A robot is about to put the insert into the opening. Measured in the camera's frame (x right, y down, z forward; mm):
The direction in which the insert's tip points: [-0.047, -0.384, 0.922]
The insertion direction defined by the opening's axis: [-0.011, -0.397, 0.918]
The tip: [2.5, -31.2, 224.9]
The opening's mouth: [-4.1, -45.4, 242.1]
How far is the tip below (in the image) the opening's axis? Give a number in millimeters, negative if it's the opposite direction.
6.2
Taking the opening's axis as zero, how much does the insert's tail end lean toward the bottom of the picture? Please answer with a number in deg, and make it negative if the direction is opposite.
-1
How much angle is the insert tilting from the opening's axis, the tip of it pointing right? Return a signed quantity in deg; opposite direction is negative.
-2
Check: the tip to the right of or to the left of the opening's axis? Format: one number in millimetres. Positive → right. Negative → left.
6.3
